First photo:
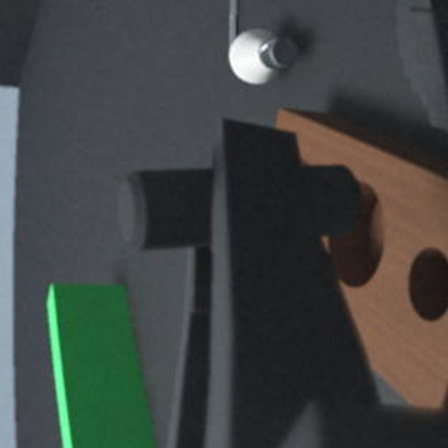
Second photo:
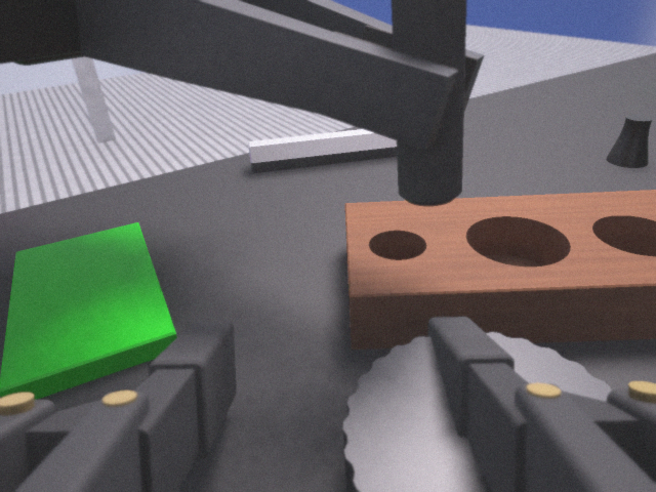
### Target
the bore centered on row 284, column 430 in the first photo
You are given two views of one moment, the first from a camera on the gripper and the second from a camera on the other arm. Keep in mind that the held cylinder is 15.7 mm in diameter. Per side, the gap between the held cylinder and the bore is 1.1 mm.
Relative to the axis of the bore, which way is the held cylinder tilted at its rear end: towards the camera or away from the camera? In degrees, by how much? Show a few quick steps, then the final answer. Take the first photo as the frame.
Tip at x=347, y=199
50 mm back along its center line: x=126, y=211
If it were straight, that would be at x=124, y=186
The difference has a component of 1.1 px towards the camera
At about 1.24 px/mm, that's 1.1 / 1.24 = 0.9 mm
Its rear end leans asin(0.9 / 50) = 1° that way, so its tip points away from the camera
Final answer: 1° towards
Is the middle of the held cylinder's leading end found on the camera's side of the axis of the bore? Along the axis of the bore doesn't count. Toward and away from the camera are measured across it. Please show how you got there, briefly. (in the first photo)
The first photo: tip at x=347, y=199, bore at x=430, y=284
The second photo: tip at x=429, y=197, bore at x=397, y=244
Let g be the gap along the axis, d the offset away from the first photo's camera, and s the offset downward in the first photo
s ≈ -19.1 mm
In the first photo it looks 17.9 mm out along the axis: 0.78 g + 0.62 d + 0.05 s = 17.9
In the second photo it looks 7.7 mm across the axis (right is positive): 0.9 d - 0.44 s = 7.7
Solving: g = 24.8 mm, d = -0.8 mm
Final answer: yes
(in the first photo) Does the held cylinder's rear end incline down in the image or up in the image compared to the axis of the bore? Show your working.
Tip at x=347, y=199
50 mm back along its center line: x=126, y=211
If it were straight, that would be at x=124, y=186
The difference has a component of 25.0 px down in the image
At about 5.18 px/mm, that's 25.0 / 5.18 = 4.8 mm
Its rear end leans asin(4.8 / 50) = 6° that way, so its tip points up in the image
Final answer: down
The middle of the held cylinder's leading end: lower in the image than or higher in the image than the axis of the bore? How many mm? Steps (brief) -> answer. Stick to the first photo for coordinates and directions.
Tip at x=347, y=199, bore at x=430, y=284
Gap along the axis ≈ 24.7 mm
Pushed straight in, it lands at x=434, y=204
Its miss has a component of 80.2 px up in the image
Scale that way ≈ 4.19 px/mm
Offset = 80.2 / 4.19 = 19.1 mm
Final answer: 19.1 mm higher
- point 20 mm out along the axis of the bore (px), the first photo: x=360, y=285
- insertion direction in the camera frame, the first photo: [0.93, 0.05, 0.36]
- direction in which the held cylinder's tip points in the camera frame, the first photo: [0.92, -0.05, 0.38]
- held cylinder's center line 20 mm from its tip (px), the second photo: x=429, y=116
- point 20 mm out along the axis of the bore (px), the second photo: x=399, y=185
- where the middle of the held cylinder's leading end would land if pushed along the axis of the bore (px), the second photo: x=424, y=277
